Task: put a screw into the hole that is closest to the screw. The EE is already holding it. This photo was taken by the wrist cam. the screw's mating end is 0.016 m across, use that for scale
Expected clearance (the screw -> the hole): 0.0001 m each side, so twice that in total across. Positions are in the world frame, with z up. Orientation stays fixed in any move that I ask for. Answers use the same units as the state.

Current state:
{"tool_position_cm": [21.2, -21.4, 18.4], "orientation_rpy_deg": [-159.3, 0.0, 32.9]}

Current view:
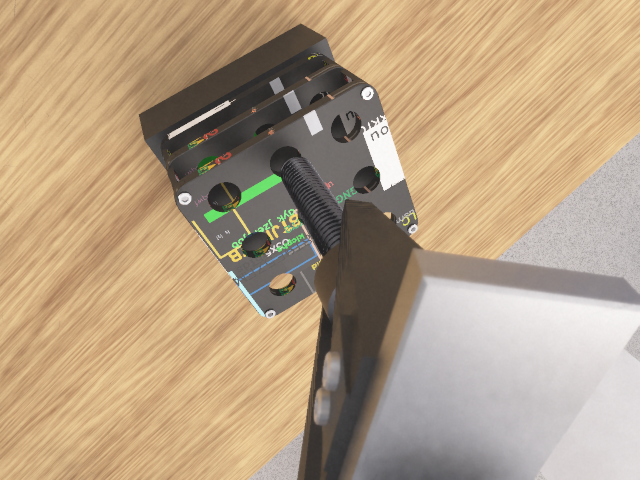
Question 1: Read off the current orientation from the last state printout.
[-159.3, 0.0, 32.9]
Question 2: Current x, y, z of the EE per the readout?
[21.2, -21.4, 18.4]
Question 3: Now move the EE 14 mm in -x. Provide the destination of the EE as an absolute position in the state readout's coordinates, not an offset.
[19.8, -21.4, 18.4]
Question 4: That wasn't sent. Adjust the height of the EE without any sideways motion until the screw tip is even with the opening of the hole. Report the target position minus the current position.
[0.0, 0.0, -1.2]
